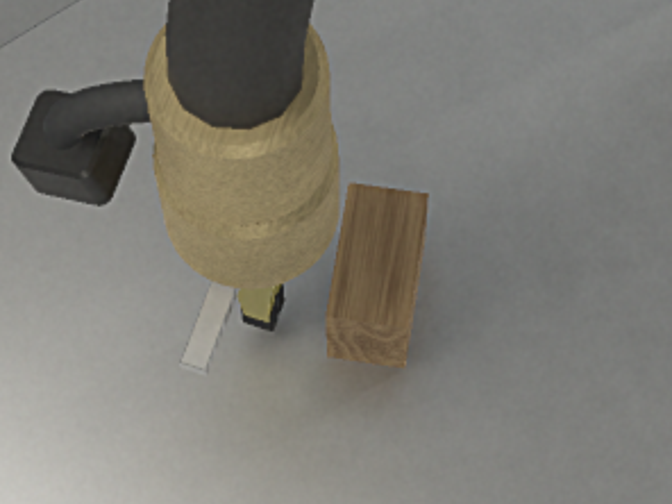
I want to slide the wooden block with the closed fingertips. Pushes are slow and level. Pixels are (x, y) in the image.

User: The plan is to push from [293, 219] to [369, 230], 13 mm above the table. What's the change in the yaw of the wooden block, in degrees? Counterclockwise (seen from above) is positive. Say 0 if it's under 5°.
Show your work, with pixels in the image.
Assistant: In the image, it goes mostly right.
The center of mass is at [377, 276]. Projected to the push's height, it's at [377, 285].
The push's line passes above the center of mass.
Pushing right, above the center of mass, turns it clockwise.
Answer: -24
